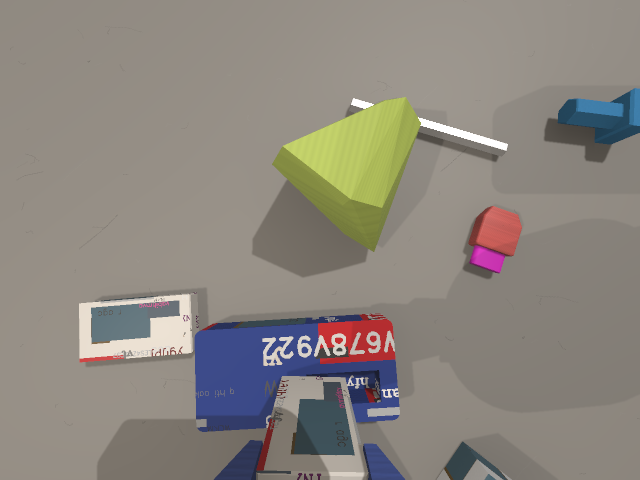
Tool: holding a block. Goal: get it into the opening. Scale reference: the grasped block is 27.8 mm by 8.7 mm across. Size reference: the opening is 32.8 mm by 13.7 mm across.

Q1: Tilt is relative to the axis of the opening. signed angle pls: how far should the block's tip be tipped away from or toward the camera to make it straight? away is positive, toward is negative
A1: +2.1°
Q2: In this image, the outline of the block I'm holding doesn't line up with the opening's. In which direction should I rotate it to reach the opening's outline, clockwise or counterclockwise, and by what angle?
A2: Counterclockwise, 5.3°.
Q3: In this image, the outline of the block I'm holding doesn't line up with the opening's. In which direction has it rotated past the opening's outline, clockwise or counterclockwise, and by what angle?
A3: Clockwise, 5.3°.
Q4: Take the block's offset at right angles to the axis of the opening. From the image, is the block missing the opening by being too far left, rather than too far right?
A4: Yes
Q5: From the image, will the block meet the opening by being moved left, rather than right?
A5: No
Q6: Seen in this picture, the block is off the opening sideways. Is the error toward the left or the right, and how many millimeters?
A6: Toward the left, 13.4 mm
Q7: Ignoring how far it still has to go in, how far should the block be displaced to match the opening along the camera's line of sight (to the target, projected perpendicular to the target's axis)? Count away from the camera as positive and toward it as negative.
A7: +2.5 mm
